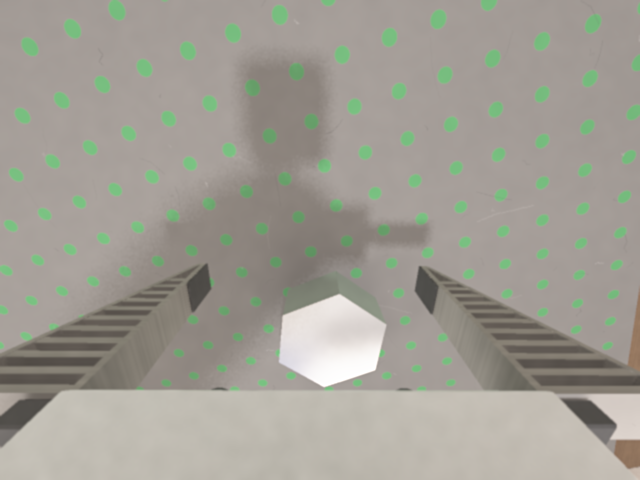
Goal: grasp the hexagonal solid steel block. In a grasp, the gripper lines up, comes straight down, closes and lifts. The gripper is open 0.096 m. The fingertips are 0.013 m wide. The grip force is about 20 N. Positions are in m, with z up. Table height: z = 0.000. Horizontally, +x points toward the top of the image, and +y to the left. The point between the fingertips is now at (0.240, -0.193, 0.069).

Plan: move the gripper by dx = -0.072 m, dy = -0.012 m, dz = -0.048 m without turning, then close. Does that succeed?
Yes.

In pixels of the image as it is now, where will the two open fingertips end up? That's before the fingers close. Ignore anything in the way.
(266, 331) and (394, 332)

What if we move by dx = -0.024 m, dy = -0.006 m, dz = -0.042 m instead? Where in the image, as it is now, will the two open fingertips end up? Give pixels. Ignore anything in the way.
(250, 277) and (396, 279)

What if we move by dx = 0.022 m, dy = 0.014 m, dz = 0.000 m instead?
(168, 230) and (390, 234)

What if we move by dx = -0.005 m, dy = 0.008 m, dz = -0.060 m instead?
(233, 240) and (371, 242)

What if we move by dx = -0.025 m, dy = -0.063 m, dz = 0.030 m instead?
(353, 369) and (595, 370)
